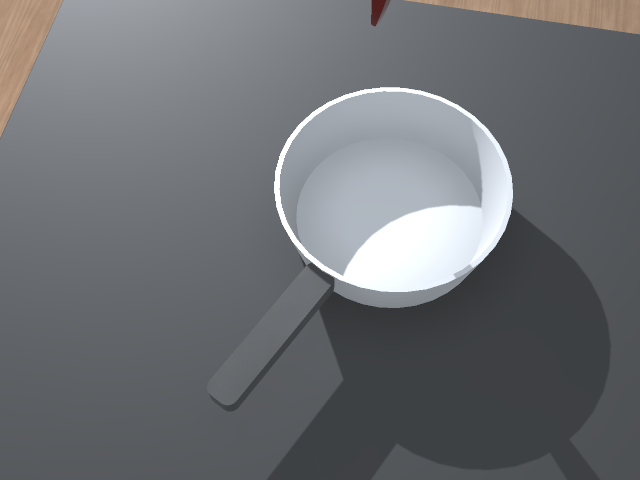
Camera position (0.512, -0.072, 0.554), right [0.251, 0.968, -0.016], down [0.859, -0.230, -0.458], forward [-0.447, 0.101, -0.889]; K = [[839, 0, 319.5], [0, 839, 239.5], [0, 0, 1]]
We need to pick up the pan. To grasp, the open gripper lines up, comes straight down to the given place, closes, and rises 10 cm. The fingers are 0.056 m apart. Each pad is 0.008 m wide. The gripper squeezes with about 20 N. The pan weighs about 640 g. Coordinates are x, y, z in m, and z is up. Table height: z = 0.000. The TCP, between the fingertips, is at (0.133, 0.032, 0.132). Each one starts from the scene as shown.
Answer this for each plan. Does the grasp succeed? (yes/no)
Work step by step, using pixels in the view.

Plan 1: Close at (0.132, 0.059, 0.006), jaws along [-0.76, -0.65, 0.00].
Open fingertips: (341, 91) and (400, 123)
Their height above the table: 0.006 m
Way in: a finger hits the pan at (404, 93).
Answer: no

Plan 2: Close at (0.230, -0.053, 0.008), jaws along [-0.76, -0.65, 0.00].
Open fingertips: (229, 225) and (291, 264)
Their height above the table: 0.008 m
Way in: a finger hits the pan at (291, 233).
Answer: no
